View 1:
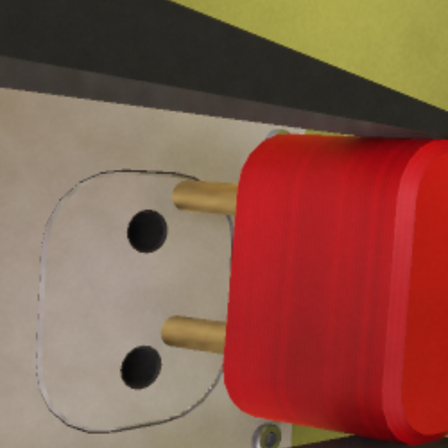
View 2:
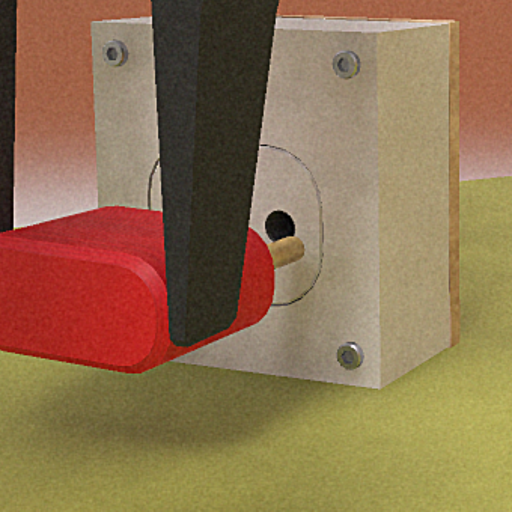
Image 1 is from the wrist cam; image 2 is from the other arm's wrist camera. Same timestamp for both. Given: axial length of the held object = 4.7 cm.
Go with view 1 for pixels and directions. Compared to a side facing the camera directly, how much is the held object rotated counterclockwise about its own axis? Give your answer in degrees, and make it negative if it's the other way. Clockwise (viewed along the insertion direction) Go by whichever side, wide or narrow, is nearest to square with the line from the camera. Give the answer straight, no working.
6
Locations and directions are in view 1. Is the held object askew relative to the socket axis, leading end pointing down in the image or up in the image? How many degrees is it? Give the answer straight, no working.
1° up
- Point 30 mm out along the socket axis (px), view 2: (124, 258)
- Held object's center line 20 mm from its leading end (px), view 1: (284, 274)
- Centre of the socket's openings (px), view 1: (144, 299)
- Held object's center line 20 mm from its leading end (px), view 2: (175, 265)
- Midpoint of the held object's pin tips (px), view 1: (178, 263)
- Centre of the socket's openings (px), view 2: (233, 223)
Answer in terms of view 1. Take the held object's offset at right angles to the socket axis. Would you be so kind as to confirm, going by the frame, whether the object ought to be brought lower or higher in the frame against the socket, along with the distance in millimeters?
Lower, 5.4 mm
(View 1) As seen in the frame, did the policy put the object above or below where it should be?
Above
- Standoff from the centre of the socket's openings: 3.4 mm
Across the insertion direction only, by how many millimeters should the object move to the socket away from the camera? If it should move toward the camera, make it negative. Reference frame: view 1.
-1.5 mm
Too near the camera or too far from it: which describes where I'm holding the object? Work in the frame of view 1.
Too far from it.
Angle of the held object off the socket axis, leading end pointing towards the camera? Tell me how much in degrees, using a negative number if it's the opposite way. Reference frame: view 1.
0
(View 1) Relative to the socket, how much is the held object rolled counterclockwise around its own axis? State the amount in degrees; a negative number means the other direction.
-1
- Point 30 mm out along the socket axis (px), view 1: (307, 315)
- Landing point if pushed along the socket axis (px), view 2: (259, 237)
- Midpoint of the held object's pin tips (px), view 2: (248, 241)
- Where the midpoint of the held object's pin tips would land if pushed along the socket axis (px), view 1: (160, 261)
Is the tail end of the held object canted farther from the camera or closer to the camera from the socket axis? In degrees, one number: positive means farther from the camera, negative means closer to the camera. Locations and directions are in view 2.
1
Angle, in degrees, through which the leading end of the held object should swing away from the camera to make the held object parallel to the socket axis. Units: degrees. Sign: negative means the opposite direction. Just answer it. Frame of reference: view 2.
1
